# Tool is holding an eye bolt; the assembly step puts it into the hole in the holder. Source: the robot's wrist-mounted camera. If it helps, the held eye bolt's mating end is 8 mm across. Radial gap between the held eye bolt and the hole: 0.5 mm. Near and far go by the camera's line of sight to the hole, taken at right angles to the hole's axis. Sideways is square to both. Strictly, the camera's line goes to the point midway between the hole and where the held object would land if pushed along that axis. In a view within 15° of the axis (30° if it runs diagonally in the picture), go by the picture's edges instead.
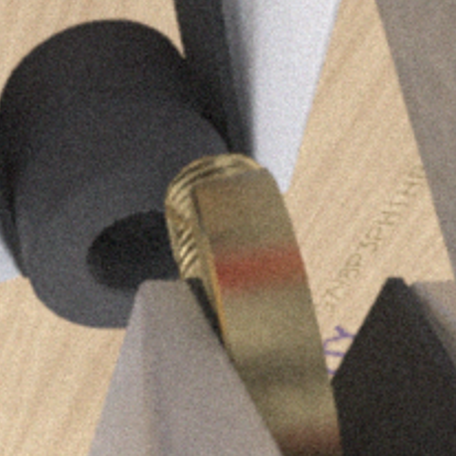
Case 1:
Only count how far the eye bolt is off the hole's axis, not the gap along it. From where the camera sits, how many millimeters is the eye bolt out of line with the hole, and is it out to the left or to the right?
7 mm, to the right
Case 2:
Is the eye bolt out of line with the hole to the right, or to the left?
right
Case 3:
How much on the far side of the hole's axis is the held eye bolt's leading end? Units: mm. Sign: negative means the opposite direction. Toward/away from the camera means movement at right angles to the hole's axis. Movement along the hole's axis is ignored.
-5
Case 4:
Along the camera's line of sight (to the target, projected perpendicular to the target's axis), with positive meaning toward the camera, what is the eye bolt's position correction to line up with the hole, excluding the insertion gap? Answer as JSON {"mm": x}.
{"mm": -5}
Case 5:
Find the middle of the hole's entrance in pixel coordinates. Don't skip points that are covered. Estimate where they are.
(140, 254)
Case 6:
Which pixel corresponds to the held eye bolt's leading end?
(215, 191)
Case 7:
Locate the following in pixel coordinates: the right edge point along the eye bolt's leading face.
(266, 174)
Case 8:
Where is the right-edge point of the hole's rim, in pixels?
(192, 234)
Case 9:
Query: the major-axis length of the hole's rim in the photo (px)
111
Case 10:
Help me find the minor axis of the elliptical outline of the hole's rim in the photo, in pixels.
74
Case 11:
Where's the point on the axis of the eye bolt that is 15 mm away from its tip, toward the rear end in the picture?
(250, 326)
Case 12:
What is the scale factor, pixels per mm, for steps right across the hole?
12.2
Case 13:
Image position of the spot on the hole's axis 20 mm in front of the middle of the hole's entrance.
(200, 435)
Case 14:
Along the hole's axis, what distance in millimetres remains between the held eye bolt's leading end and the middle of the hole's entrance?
1 mm
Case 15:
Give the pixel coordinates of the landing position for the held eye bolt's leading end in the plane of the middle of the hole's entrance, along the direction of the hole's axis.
(211, 182)
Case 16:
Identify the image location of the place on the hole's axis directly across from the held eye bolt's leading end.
(143, 264)
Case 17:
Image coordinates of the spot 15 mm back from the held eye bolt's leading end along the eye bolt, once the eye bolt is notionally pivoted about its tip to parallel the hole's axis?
(273, 324)
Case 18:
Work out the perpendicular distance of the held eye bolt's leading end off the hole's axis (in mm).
9
